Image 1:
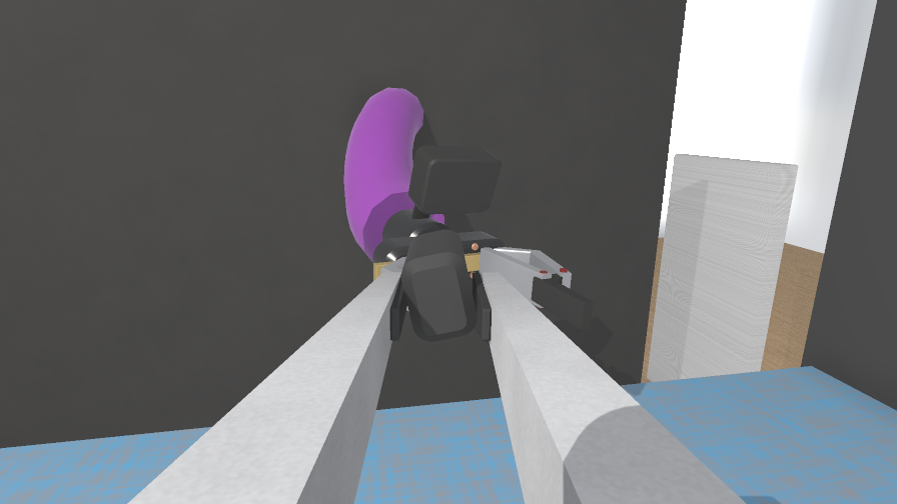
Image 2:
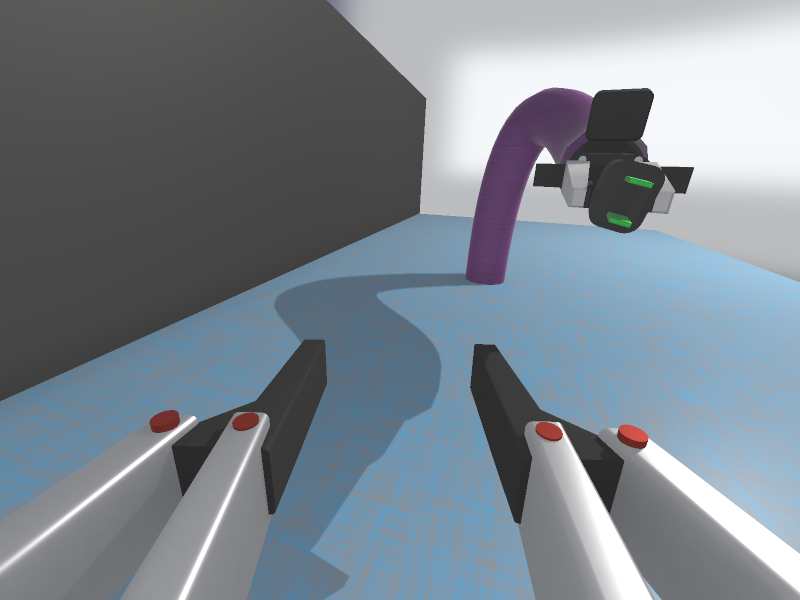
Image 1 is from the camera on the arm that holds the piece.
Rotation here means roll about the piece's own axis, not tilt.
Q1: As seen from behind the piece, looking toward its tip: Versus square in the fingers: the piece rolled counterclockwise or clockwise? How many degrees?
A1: 13 degrees counterclockwise

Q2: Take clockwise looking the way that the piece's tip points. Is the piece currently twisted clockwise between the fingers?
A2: No

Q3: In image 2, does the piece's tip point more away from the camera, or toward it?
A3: Toward
